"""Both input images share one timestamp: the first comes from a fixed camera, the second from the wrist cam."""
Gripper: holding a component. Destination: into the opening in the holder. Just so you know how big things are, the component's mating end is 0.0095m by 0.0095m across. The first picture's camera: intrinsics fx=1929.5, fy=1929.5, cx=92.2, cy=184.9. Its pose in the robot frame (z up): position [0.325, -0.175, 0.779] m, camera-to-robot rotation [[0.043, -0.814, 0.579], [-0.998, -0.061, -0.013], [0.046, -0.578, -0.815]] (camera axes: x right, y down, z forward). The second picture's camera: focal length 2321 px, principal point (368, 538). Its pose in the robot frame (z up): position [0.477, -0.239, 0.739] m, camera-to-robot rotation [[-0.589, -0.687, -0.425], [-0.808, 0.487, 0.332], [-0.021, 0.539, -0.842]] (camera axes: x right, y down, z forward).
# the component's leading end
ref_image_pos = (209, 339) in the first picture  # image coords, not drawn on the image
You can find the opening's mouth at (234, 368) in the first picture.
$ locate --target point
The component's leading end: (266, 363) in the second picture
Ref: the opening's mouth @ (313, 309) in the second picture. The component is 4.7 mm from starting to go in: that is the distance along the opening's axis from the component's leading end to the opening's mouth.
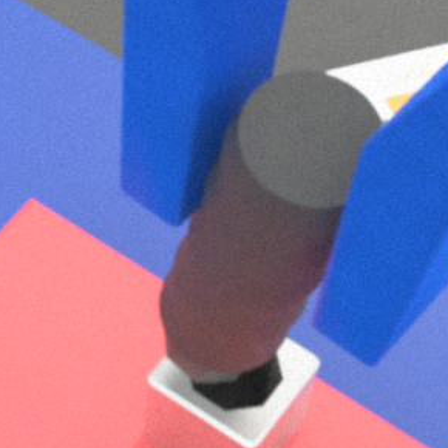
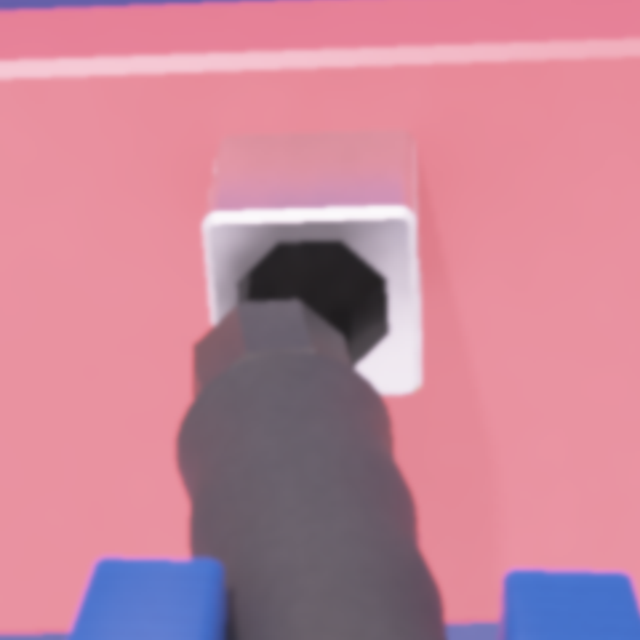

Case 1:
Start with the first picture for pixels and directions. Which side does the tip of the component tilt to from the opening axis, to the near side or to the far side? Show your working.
Tip at (209, 339)
30 mm back along its center line: (269, 222)
If it were straight, that would be at (241, 167)
The difference has a component of 45.0 px to the near side
At about 9.16 px/mm, that's 45.0 / 9.16 = 4.9 mm
Its rear end leans asin(4.9 / 30) = 9° that way, so its tip points to the far side
So: far side

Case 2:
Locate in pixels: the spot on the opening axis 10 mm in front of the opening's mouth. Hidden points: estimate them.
(245, 318)

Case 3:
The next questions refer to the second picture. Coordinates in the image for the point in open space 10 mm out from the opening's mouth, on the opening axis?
(307, 384)

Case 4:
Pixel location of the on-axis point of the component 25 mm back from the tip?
(322, 616)

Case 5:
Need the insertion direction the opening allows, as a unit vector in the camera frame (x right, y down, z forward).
[0.02, -0.54, 0.84]

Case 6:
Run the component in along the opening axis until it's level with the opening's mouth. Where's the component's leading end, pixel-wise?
(270, 328)

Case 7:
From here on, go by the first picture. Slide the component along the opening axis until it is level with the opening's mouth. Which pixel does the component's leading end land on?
(205, 362)

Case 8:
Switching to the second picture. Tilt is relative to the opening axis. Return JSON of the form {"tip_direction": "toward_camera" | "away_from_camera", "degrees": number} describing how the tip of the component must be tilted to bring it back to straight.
{"tip_direction": "away_from_camera", "degrees": 4}

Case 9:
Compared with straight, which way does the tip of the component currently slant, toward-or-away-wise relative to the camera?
Toward the camera
